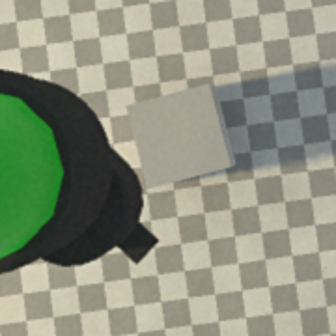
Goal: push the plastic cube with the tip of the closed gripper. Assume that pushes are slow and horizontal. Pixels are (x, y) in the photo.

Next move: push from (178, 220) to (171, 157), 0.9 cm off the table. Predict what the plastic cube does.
It slides, and turns clockwise by about 25° (seen from above).
